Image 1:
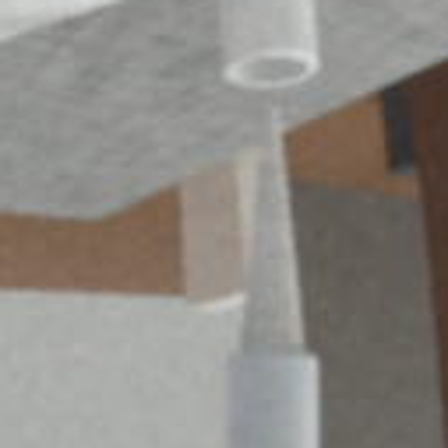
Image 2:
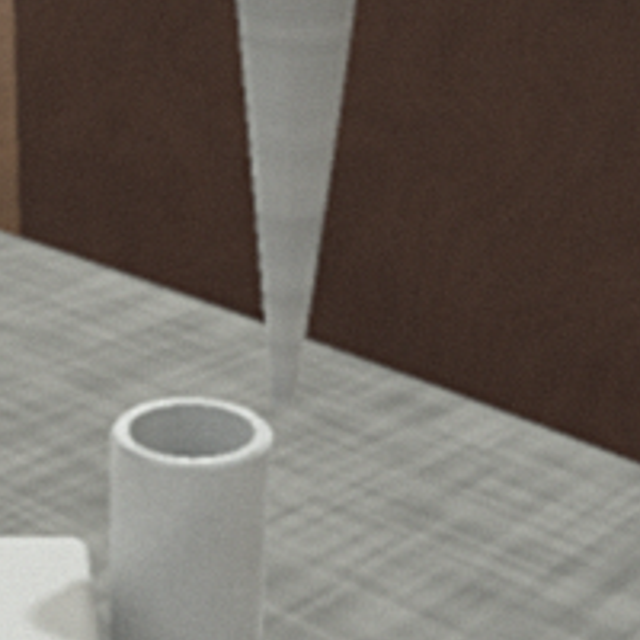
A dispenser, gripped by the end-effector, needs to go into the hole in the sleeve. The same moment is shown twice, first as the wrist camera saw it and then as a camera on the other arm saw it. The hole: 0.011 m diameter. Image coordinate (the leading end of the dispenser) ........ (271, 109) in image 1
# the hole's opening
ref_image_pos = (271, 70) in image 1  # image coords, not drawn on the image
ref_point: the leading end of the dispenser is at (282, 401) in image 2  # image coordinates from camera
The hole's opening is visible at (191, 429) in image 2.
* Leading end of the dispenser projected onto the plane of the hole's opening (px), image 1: (270, 89)
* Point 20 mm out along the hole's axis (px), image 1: (281, 203)

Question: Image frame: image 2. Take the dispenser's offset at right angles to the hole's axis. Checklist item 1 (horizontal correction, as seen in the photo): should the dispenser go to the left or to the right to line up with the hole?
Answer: Left

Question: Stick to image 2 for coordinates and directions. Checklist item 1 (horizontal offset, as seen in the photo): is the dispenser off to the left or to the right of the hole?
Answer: Right
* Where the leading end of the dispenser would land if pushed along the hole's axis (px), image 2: (280, 436)

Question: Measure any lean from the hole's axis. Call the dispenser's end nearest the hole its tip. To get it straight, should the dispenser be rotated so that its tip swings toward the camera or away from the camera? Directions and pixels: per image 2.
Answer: Toward the camera

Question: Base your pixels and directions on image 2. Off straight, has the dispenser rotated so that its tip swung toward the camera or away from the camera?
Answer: Away from the camera
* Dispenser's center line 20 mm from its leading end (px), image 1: (271, 238)
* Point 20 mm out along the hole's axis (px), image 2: (195, 206)
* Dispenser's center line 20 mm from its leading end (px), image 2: (291, 179)
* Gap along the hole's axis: 3.2 mm

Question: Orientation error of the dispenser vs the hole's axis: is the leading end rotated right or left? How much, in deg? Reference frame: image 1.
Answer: 4° right

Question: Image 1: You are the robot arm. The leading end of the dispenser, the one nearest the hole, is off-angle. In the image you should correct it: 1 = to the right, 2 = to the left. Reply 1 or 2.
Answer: 2
